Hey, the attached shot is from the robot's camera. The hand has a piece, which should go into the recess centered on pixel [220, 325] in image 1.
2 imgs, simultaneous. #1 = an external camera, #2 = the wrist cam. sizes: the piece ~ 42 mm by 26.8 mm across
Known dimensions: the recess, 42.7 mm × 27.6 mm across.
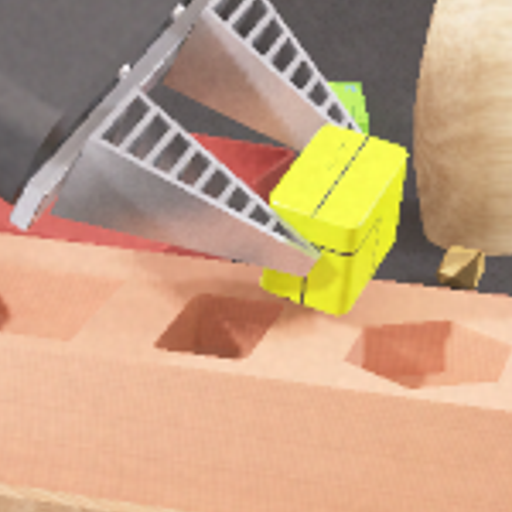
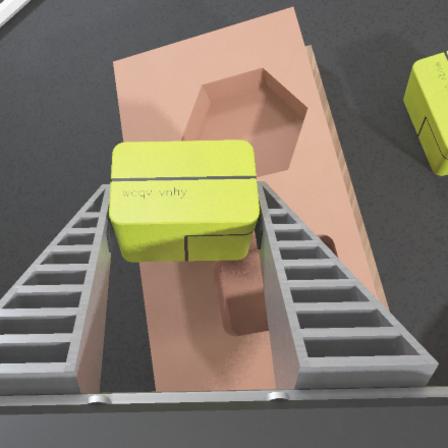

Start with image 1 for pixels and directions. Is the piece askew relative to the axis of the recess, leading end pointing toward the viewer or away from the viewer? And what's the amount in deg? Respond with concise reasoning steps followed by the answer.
If it were straight, the piece would be seen about 68° from end-on
It's seen about 50° from end-on
Its tail end leans 68 - 50 = 18° toward the viewer, so its leading end points away from the viewer
Final answer: away, 18°
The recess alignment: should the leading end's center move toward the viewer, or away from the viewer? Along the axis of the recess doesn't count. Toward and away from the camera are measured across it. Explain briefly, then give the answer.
Leading end at (328, 262), recess at (220, 325)
Gap along the axis ≈ 13.0 mm
Pushed straight in, it lands at (327, 303)
Its miss has a component of 24.8 px away from the viewer
Scale that way ≈ 1.36 px/mm
Offset = 24.8 / 1.36 = 18.2 mm
Final answer: toward
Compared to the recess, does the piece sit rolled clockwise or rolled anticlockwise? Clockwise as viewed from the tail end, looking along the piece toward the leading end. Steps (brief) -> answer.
Across its leading end, its midline runs from (286, 247) to (371, 276)
Matched to the recess, that would run from (284, 250) to (373, 273)
So it's rolled about 7° clockwise
Final answer: clockwise
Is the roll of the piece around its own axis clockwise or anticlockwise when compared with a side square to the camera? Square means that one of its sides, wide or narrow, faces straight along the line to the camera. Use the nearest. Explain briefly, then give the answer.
Across its leading end, its midline runs from (286, 247) to (371, 276)
Square to the camera, that would run from (282, 255) to (374, 268)
So it's rolled about 18° clockwise
Final answer: clockwise
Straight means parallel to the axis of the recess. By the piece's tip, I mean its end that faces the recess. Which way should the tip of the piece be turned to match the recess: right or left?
Right
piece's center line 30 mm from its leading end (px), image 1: (339, 180)
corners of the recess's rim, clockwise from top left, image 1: (196, 292), (287, 304), (245, 361), (149, 348)
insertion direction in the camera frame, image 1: [-0.02, 0.94, 0.35]
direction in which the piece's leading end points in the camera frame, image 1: [-0.09, 0.77, 0.63]
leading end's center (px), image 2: (184, 223)
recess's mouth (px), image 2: (278, 285)
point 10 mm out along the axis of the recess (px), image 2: (275, 282)
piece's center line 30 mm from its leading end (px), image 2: (183, 183)
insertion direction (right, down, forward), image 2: [0.27, 0.30, 0.91]
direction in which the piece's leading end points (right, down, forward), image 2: [0.01, 0.49, 0.87]
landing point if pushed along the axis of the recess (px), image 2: (194, 230)
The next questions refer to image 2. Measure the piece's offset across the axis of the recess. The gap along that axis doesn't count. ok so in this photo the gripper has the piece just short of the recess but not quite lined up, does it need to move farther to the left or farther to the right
farther to the right
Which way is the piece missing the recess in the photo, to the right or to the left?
It's missing it to the left.
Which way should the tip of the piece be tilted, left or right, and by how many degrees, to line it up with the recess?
Right, 15 degrees
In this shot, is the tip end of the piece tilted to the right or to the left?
It's tilted to the left.
